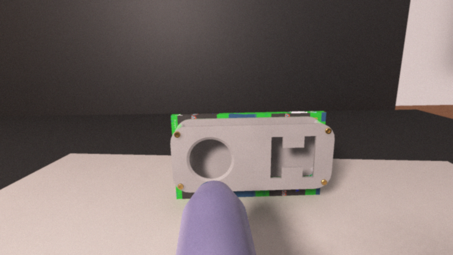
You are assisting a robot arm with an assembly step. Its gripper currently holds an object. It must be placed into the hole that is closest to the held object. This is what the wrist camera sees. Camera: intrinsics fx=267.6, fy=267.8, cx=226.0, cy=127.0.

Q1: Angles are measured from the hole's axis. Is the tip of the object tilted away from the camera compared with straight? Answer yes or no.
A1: no
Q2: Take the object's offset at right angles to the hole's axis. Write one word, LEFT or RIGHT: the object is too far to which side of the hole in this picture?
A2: RIGHT
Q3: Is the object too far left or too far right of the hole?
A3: right
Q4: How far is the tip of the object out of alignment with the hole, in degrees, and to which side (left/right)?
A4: 2 degrees, left
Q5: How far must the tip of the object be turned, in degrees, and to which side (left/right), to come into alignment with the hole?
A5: 2 degrees, right
